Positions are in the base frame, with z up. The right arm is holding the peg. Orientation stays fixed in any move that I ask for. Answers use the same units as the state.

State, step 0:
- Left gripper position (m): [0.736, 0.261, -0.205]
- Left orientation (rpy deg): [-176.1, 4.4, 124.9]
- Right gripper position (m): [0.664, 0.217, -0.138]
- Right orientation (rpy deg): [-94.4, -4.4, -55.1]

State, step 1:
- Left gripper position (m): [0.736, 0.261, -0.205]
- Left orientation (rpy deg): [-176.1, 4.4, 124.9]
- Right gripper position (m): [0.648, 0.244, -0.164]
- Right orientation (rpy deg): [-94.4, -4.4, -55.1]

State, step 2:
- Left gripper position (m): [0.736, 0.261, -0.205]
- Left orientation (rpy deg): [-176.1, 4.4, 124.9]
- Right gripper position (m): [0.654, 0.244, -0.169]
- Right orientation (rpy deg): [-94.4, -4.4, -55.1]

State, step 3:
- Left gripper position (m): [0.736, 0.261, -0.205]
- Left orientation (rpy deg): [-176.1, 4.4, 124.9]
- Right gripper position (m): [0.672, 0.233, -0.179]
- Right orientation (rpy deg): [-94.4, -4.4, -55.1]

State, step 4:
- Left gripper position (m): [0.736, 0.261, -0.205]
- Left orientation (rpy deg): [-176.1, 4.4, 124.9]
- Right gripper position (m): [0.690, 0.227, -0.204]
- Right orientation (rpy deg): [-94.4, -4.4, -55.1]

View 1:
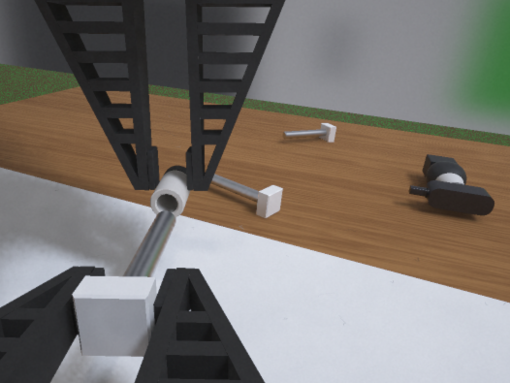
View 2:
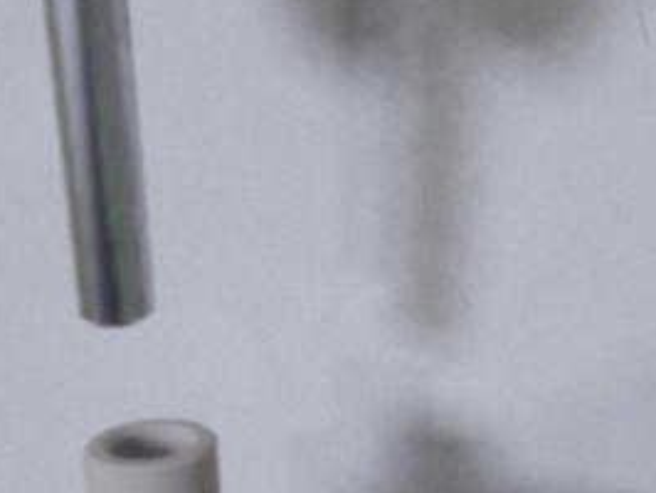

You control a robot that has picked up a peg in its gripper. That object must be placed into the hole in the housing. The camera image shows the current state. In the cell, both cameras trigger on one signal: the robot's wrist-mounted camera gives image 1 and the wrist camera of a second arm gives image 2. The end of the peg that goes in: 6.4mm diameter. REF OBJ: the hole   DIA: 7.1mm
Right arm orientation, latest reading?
[-94.4, -4.4, -55.1]

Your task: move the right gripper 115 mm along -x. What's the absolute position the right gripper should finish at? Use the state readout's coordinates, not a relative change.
[0.575, 0.227, -0.204]
